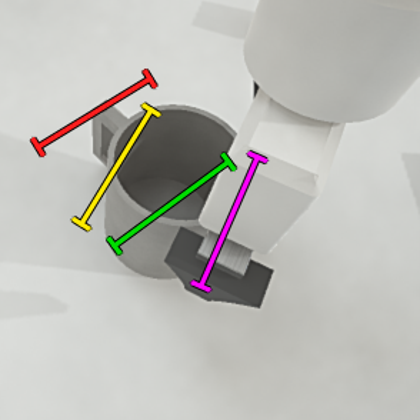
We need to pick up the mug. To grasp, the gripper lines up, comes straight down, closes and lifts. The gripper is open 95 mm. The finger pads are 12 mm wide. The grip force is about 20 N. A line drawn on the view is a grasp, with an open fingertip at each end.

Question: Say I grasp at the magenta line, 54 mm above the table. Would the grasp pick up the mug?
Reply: No.
